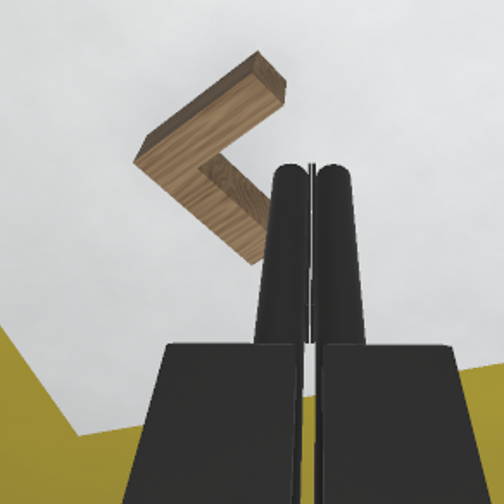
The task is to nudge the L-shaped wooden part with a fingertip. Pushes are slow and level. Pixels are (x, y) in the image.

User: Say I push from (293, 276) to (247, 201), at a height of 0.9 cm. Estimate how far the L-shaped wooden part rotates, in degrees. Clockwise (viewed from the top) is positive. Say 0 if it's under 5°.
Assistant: 0
